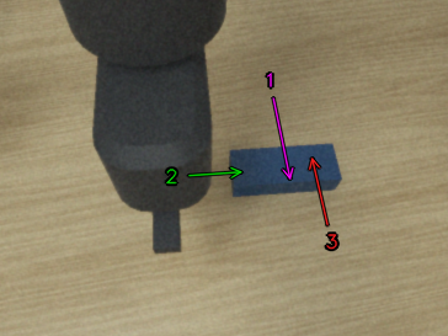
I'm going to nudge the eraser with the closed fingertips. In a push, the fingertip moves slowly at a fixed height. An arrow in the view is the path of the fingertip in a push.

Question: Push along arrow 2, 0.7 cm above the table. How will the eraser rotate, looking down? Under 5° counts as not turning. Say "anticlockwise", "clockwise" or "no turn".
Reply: no turn
